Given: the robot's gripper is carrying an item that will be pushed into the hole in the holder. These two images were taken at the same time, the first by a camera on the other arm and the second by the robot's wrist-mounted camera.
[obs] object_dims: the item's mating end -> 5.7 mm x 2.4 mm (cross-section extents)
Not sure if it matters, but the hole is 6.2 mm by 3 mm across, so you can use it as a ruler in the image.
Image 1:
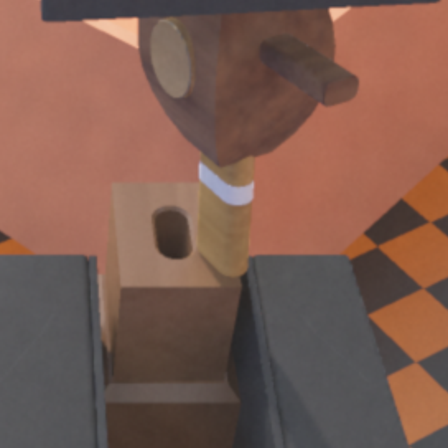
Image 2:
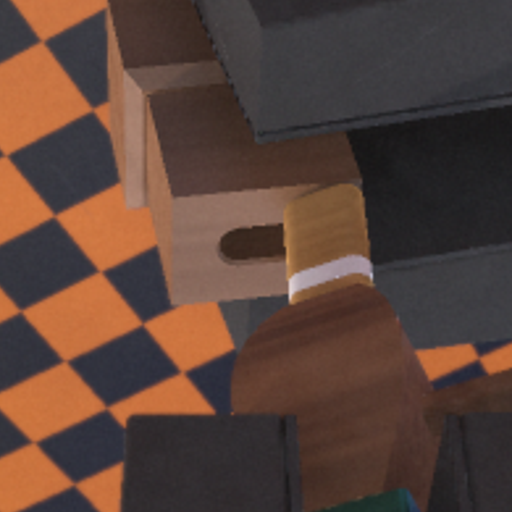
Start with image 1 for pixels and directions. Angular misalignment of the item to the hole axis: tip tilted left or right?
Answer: Right

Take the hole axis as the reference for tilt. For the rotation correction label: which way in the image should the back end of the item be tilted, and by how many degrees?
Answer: Right, 5°

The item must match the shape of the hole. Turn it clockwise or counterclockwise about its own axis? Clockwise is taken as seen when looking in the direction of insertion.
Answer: Clockwise

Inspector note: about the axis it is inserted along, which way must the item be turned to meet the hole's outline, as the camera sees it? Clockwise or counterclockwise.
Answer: clockwise

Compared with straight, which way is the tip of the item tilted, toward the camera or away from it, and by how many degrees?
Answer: Toward the camera, 7°

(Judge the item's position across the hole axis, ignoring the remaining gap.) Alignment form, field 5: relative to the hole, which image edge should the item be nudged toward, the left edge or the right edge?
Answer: Left edge

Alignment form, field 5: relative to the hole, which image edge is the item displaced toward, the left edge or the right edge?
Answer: Right edge

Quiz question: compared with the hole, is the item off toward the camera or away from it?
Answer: Toward it

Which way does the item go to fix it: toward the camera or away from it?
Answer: Away from the camera, 3.0 mm.
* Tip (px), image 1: x=221, y=258
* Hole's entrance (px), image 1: x=173, y=232
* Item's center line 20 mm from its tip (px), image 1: x=233, y=36
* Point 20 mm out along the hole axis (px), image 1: x=198, y=31
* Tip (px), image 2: x=322, y=203
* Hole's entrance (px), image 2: x=264, y=244
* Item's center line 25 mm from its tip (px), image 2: x=350, y=487
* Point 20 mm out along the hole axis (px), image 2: x=323, y=449
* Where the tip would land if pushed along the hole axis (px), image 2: x=321, y=198
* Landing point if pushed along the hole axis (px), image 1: x=221, y=262

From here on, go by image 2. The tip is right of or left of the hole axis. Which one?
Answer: Right

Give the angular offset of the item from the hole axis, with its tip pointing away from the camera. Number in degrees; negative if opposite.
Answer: -1

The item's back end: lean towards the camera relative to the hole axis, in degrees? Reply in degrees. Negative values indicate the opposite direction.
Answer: -1

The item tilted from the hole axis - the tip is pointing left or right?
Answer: Right

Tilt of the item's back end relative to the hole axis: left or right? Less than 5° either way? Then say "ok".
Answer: Left
